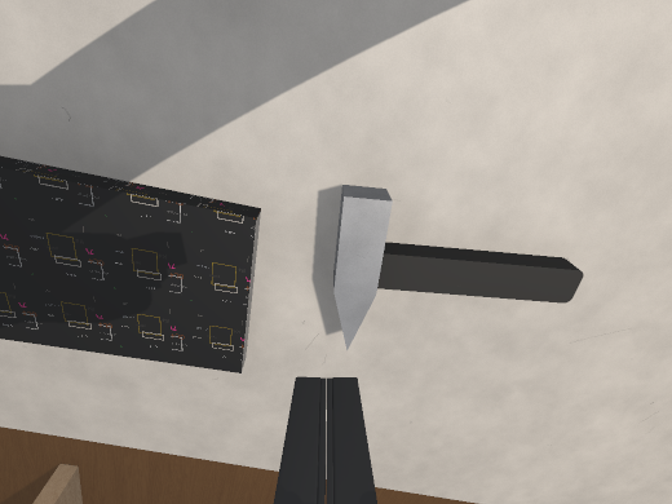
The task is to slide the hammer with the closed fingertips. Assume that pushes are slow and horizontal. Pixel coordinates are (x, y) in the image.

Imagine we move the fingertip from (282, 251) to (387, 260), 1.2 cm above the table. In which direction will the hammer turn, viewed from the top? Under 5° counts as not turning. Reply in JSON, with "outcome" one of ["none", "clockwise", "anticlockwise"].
{"outcome": "none"}
